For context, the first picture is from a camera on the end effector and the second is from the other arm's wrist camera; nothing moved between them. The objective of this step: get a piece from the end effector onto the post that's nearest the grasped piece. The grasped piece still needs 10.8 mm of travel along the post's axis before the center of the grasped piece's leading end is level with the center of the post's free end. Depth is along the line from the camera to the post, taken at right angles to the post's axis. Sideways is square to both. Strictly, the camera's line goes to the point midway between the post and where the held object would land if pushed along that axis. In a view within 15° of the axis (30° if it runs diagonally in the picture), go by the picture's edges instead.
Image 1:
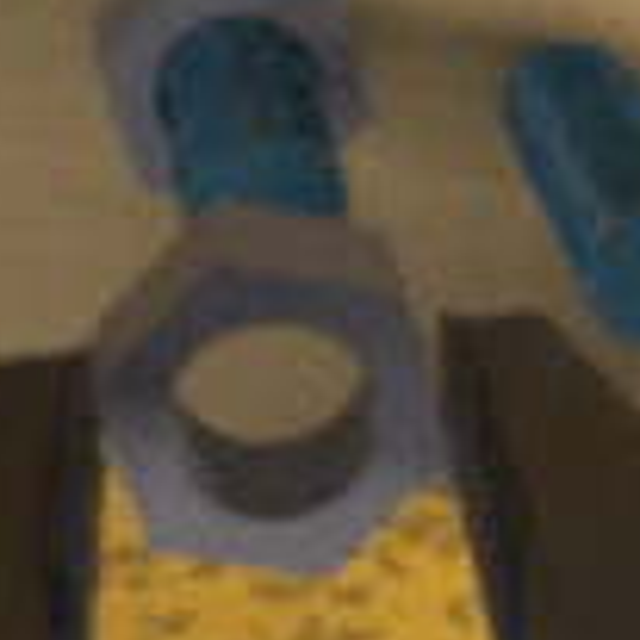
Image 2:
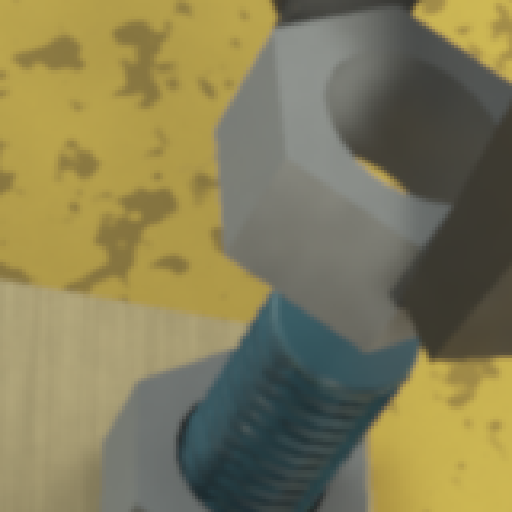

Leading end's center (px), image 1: [267, 350]
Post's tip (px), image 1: [267, 215]
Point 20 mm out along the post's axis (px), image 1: [304, 368]
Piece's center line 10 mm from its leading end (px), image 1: [273, 423]
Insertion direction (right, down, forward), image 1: [-0.14, -0.35, 0.92]
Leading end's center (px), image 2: [349, 224]
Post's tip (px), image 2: [348, 321]
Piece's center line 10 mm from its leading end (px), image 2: [415, 127]
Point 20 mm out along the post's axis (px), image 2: [461, 159]
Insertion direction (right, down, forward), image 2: [-0.32, 0.52, 0.79]
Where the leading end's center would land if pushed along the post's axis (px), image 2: [293, 309]
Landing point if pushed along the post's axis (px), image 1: [250, 268]
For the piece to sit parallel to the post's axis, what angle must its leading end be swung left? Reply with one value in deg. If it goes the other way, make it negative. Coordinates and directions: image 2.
-1
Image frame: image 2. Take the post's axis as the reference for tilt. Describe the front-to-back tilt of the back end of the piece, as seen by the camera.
Leaning away from the camera
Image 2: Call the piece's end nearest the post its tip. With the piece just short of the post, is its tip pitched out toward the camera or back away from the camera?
Out toward the camera
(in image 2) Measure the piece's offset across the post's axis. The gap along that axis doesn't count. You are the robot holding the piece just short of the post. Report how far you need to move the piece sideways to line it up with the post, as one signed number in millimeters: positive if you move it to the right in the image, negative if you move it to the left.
+3.8 mm
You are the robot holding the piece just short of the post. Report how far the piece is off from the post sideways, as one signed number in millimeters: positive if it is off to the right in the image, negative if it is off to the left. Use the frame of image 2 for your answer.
-3.8 mm
